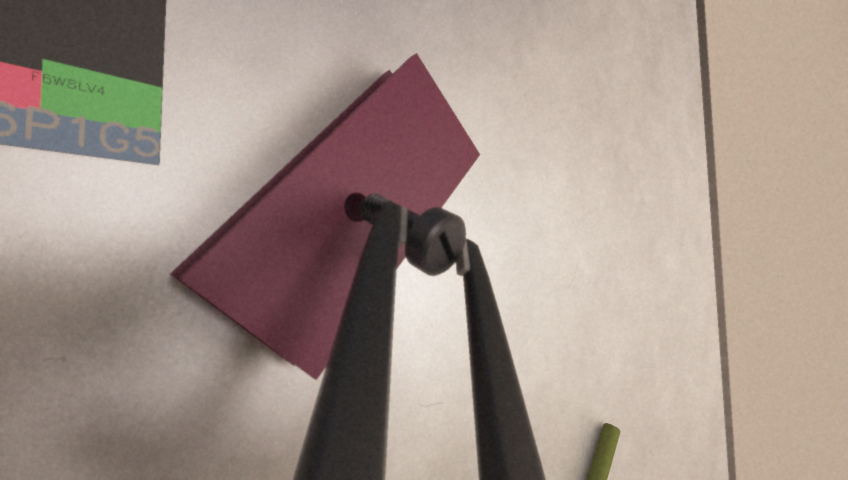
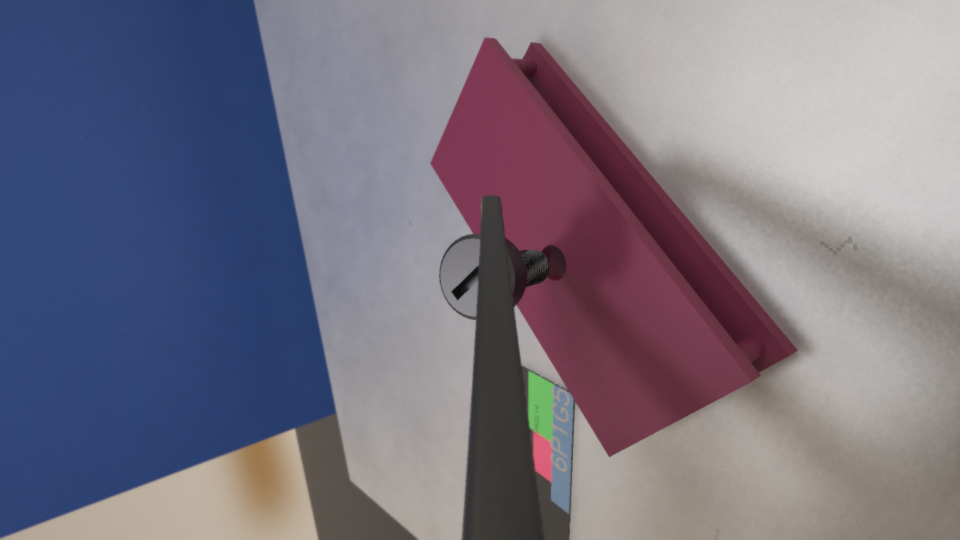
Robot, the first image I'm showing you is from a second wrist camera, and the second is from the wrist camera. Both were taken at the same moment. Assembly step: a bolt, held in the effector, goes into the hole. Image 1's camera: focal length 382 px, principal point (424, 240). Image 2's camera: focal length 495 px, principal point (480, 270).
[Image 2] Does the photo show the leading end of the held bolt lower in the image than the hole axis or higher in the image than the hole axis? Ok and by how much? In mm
higher, 0.3 mm

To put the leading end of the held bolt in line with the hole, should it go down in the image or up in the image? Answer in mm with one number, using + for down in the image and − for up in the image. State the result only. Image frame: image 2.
0.3

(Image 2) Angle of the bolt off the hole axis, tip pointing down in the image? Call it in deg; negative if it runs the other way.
2

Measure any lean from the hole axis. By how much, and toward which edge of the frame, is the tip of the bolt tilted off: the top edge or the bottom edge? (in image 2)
2° toward the bottom edge

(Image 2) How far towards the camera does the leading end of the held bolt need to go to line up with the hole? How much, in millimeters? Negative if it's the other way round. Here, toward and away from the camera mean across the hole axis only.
-0.6

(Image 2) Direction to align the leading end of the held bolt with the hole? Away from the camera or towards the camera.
away

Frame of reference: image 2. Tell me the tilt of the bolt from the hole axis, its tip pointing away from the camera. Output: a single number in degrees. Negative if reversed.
25

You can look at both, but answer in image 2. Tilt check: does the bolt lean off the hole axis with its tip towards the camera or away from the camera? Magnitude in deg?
away, 25°
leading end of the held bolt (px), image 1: (370, 207)
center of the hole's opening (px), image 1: (357, 207)
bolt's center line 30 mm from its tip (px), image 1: (436, 241)
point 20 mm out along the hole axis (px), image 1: (390, 202)
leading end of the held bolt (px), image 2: (533, 266)
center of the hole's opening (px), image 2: (552, 262)
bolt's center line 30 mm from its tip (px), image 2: (482, 276)
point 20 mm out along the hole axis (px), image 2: (499, 276)
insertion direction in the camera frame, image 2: [0.79, -0.19, 0.58]
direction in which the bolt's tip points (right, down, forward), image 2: [0.48, -0.08, 0.87]
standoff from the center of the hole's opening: 7.9 mm
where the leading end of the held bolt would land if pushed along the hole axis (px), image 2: (554, 261)
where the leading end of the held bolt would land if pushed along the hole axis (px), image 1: (358, 208)
